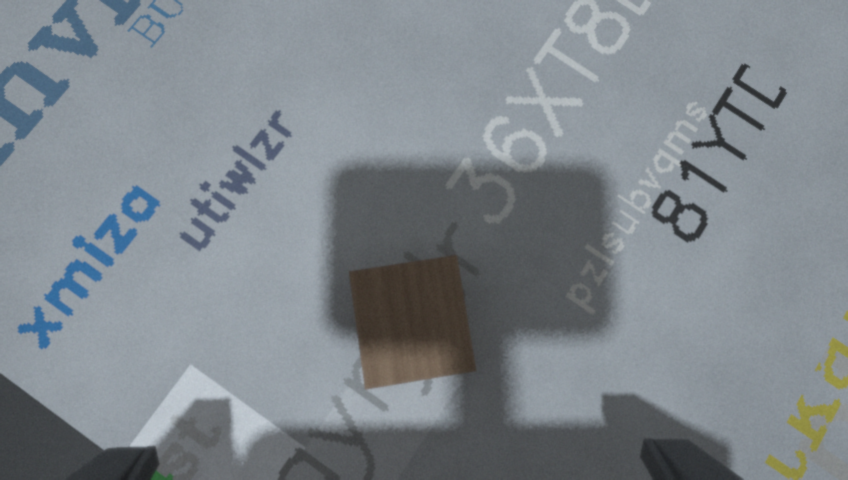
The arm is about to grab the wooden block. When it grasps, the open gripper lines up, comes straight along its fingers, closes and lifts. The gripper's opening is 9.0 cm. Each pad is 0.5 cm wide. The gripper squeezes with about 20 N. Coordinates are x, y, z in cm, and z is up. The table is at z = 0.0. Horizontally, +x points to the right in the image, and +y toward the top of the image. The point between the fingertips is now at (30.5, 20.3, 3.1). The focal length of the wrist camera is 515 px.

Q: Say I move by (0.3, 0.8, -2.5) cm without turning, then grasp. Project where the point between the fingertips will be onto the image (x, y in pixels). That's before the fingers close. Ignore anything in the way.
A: (417, 388)

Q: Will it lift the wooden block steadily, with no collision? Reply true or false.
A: false
